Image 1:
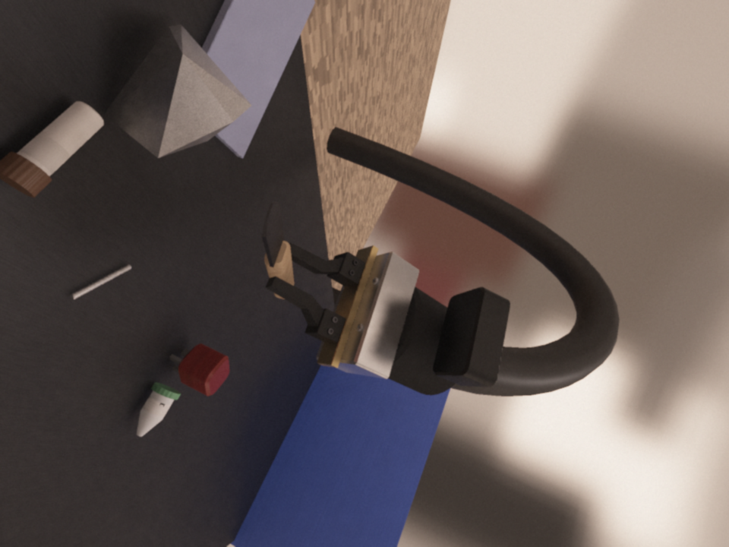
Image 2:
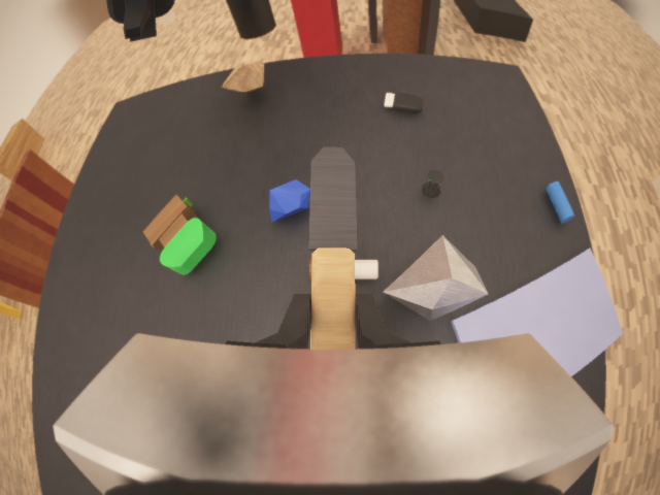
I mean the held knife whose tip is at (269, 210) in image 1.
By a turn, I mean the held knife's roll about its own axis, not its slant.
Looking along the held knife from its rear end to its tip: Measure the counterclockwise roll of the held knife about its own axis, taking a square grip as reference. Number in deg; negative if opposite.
-5
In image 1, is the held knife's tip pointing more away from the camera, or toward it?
Toward
